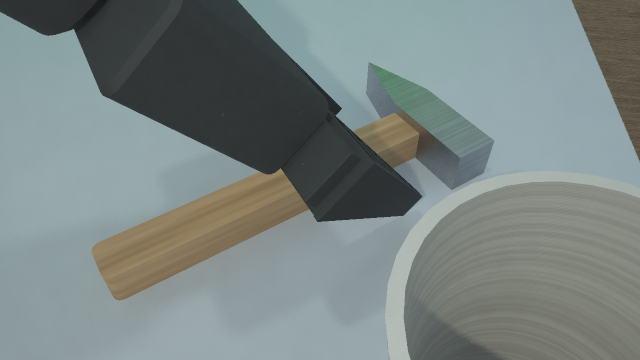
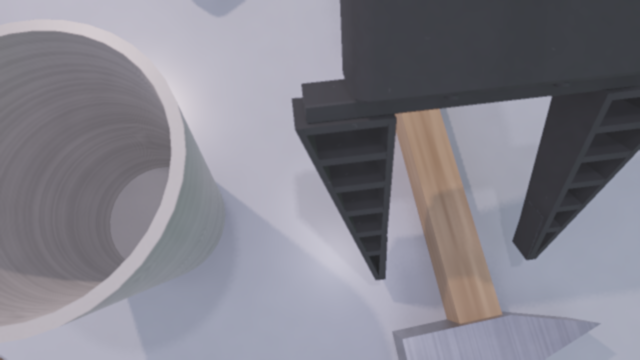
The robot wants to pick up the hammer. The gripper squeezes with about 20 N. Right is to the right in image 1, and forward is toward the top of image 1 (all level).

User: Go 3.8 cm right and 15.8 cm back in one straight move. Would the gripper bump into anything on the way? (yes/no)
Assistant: yes
